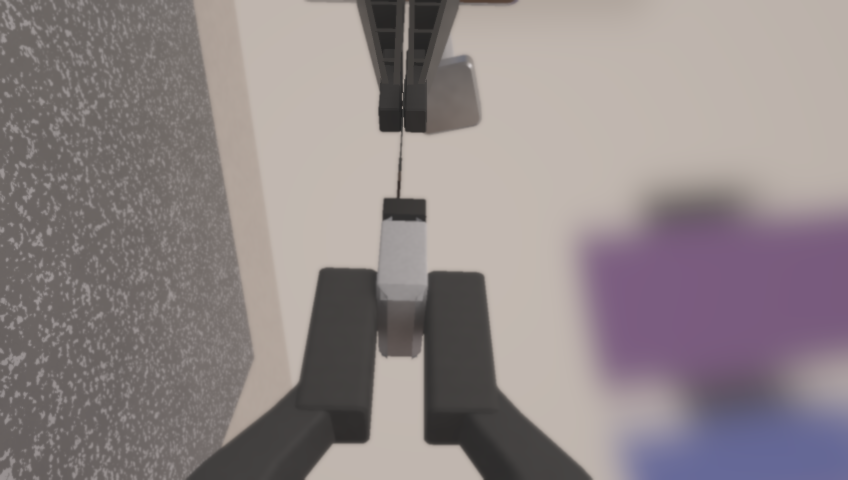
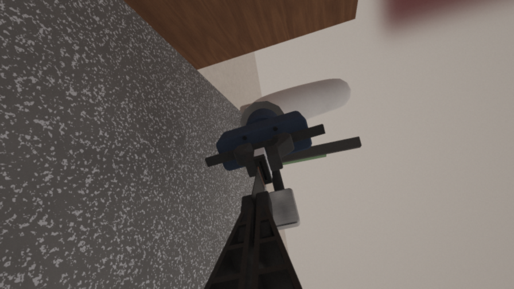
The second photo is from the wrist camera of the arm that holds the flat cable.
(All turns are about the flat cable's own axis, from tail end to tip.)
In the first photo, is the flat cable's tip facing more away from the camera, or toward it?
Toward

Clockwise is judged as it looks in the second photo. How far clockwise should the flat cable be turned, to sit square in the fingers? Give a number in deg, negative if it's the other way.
4

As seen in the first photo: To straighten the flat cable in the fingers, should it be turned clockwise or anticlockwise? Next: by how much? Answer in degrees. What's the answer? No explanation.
Anticlockwise, 4°

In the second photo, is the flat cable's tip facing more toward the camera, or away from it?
Away
